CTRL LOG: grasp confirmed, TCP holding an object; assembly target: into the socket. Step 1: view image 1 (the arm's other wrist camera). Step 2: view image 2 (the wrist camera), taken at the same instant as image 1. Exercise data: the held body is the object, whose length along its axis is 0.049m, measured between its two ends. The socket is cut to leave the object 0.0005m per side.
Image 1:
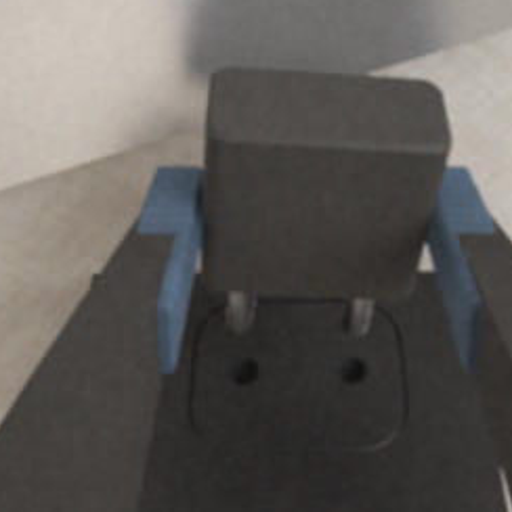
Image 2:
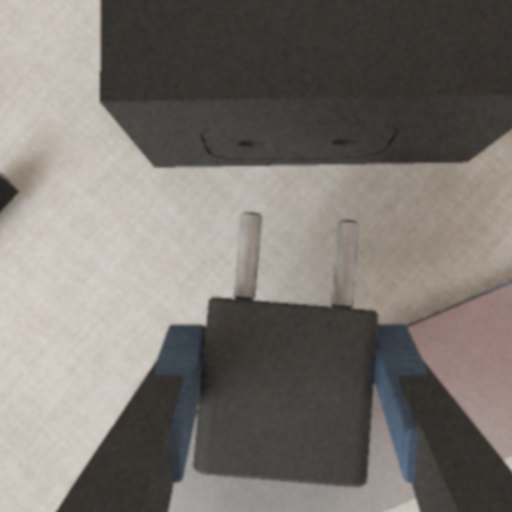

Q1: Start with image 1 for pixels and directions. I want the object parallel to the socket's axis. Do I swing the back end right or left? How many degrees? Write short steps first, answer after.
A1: Leading end at (296, 325)
30 mm back along its center line: (314, 202)
If it were straight, that would be at (294, 201)
The difference has a component of 20.8 px right
At about 6.89 px/mm, that's 20.8 / 6.89 = 3.0 mm
Its back end leans asin(3.0 / 30) = 6° that way, so its leading end points left
Final answer: left, 6 degrees
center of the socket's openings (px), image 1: (297, 370)
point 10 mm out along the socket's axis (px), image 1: (297, 337)
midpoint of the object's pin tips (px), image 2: (299, 217)
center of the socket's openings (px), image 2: (298, 142)
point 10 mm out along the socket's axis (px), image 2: (299, 192)
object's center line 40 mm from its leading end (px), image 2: (283, 424)
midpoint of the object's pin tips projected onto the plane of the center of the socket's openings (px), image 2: (298, 141)
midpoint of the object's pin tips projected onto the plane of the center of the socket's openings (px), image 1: (297, 376)
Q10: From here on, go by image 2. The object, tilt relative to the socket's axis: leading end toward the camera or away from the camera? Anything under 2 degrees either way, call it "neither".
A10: neither
